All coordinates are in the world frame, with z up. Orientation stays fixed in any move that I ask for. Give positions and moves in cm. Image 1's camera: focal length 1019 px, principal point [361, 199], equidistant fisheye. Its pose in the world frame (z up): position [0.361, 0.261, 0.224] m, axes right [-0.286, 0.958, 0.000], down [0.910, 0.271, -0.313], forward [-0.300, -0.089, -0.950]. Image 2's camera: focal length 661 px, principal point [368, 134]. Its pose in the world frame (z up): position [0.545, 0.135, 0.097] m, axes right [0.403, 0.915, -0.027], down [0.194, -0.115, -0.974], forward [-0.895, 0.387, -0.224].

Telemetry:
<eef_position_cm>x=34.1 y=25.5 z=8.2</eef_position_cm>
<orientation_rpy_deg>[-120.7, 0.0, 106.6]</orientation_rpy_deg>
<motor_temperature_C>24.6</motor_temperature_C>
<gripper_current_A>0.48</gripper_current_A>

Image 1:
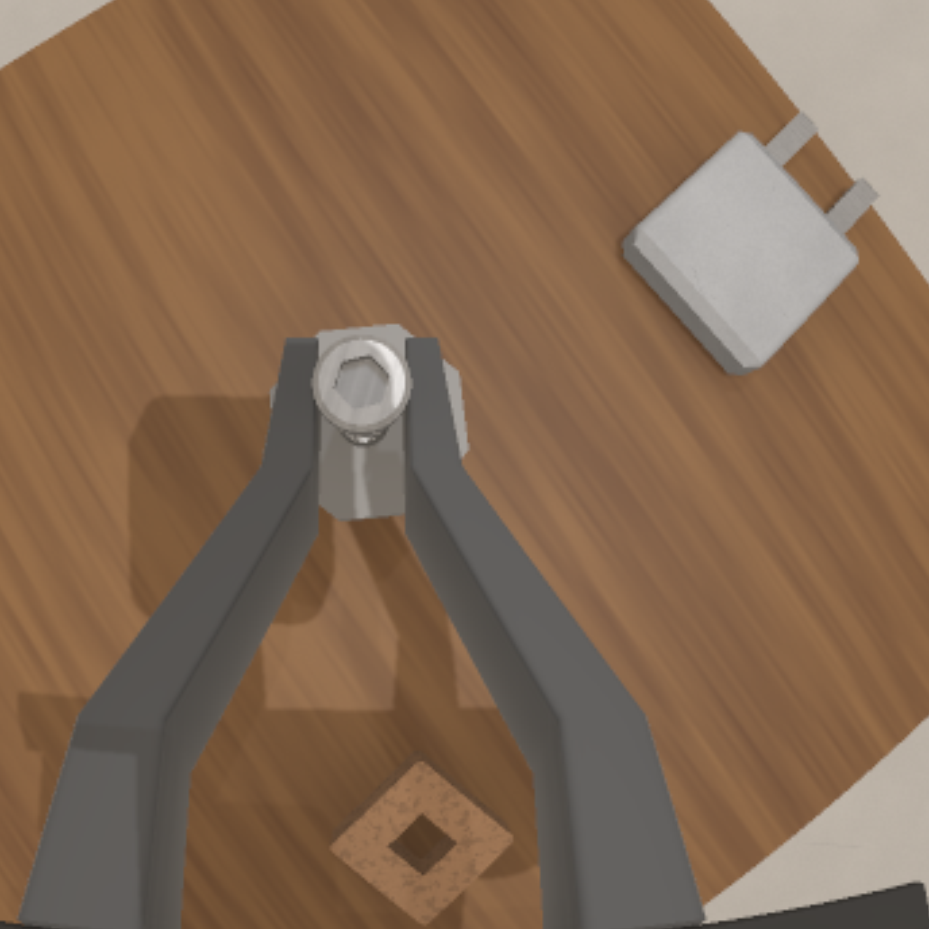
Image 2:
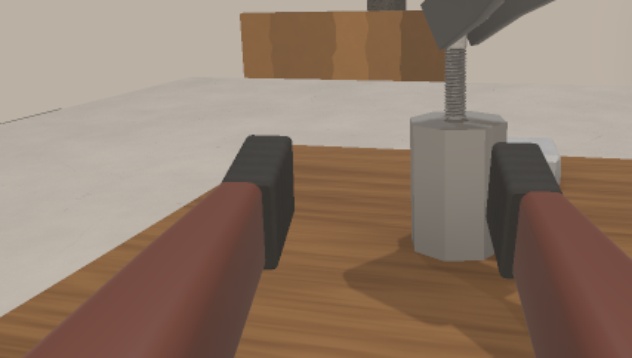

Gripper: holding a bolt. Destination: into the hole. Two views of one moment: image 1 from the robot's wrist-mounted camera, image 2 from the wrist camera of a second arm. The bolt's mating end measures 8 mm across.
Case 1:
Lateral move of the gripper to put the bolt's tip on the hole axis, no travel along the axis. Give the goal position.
x=34.1 y=25.5 z=8.2

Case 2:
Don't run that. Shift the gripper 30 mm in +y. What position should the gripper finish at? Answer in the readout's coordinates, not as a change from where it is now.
x=34.1 y=28.5 z=8.2
